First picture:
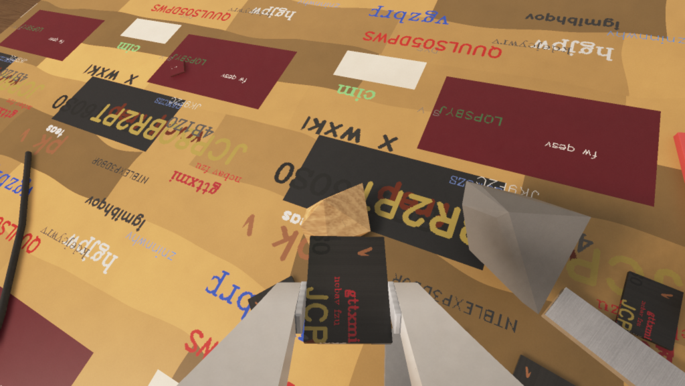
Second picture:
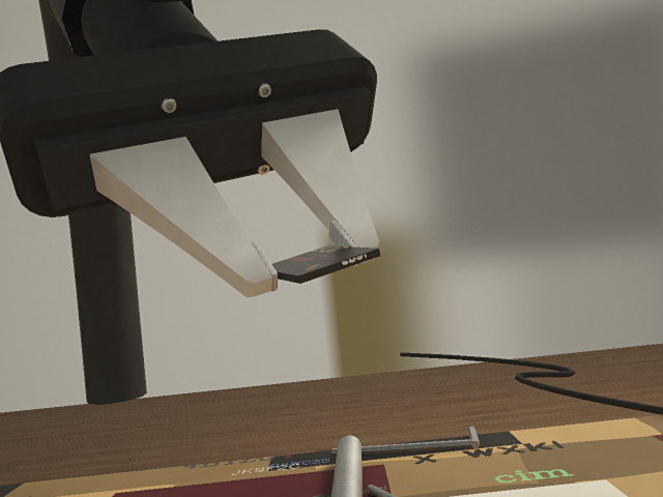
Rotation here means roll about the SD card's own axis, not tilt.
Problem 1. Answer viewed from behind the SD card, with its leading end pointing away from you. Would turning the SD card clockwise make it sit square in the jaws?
No
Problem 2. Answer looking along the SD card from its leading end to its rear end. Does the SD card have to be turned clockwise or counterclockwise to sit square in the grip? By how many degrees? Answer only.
Clockwise, 2°
